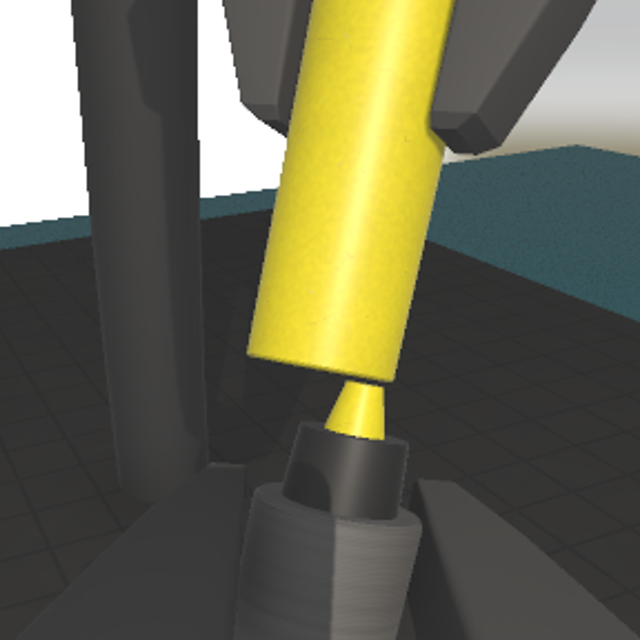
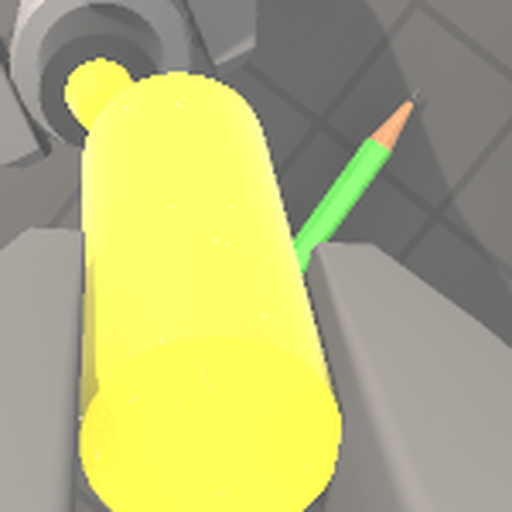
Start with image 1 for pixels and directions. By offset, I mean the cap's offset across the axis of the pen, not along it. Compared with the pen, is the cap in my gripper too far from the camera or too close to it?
It's too far from the camera.
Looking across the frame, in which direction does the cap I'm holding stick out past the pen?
To the left.
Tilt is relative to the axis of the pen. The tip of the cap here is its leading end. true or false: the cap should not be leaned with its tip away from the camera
false
